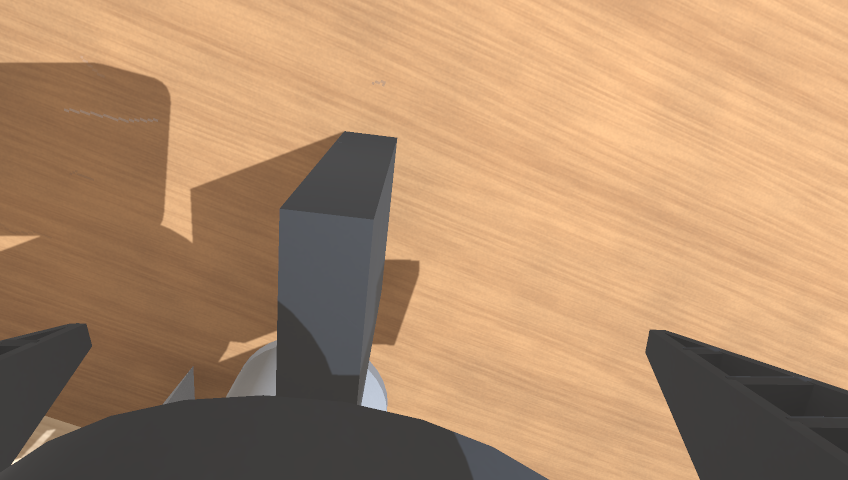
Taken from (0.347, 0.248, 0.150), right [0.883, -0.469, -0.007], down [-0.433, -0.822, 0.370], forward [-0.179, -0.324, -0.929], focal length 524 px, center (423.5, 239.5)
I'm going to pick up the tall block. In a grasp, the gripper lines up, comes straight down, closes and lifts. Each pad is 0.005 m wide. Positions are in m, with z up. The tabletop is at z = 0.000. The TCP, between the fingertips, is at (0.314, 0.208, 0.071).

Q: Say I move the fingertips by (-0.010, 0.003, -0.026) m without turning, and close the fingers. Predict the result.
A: It's held firmly, and lifts cleanly.

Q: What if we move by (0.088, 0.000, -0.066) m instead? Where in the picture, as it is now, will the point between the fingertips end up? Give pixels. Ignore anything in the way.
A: (684, 67)

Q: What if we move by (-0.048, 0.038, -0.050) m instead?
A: (153, 192)
